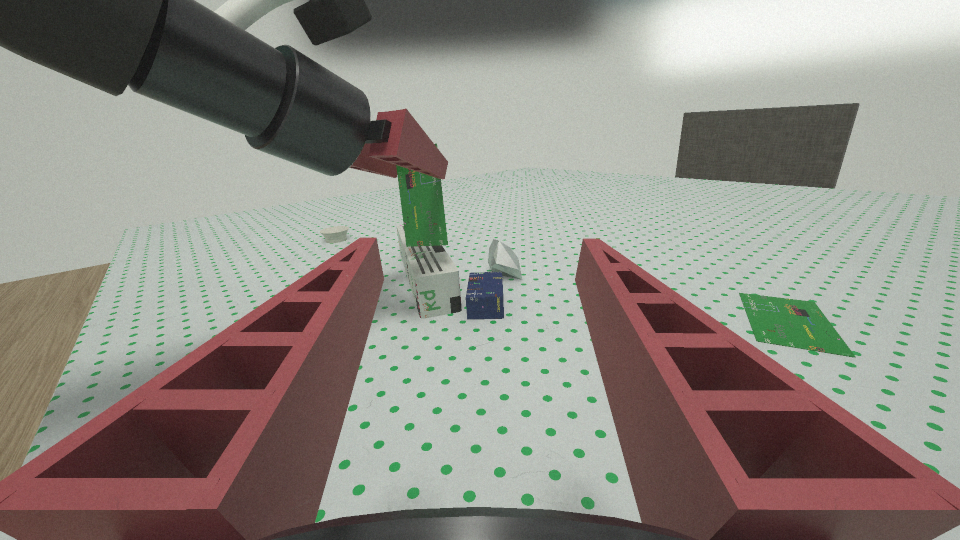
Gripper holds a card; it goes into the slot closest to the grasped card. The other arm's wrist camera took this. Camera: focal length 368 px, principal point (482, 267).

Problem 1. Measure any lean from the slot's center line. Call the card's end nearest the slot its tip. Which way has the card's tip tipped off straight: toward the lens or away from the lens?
Toward the lens, by 13.5°.

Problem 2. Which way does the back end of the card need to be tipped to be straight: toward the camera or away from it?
The back end needs to be tipped toward the camera.
